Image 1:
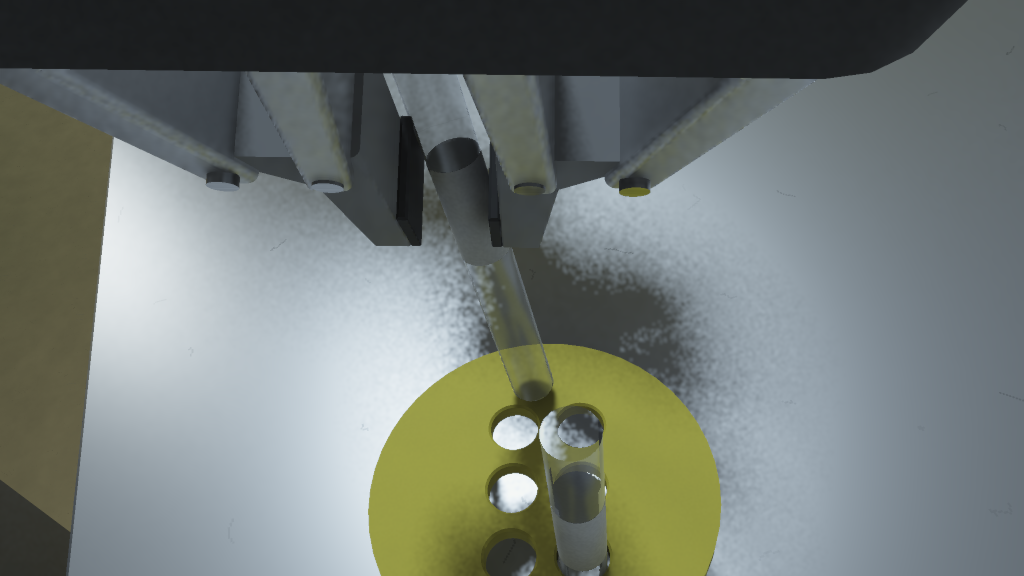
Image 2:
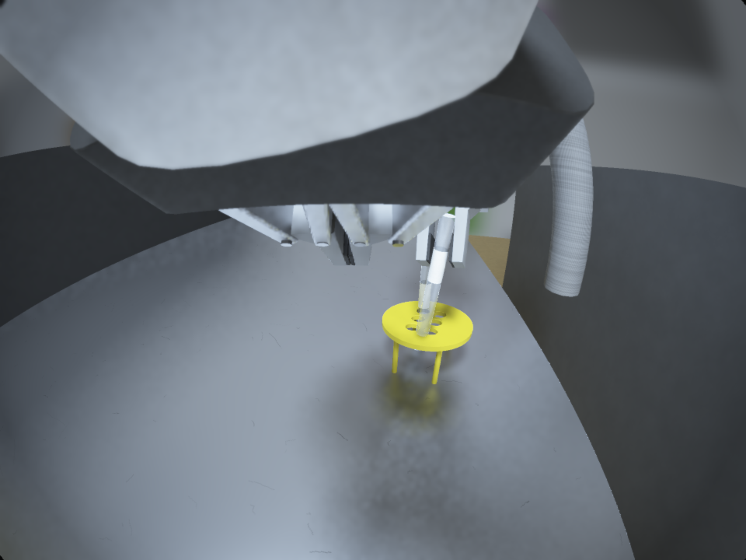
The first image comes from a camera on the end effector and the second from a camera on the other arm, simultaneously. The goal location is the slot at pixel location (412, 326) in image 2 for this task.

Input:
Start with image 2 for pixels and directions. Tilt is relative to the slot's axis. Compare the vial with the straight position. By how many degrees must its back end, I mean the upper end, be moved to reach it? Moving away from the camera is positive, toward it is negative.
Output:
+5°
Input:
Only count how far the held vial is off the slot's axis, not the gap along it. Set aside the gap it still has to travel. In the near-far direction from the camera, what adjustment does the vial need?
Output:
Move it farther from the camera.
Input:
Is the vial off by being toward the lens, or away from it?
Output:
Toward the lens, 13.5 mm.
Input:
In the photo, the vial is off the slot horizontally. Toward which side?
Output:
The right side
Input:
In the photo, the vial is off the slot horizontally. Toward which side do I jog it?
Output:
The left side
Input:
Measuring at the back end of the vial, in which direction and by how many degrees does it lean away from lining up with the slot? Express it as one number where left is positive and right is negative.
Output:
-6°
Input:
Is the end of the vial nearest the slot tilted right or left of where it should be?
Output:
left
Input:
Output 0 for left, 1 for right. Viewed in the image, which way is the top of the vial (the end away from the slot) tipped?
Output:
1
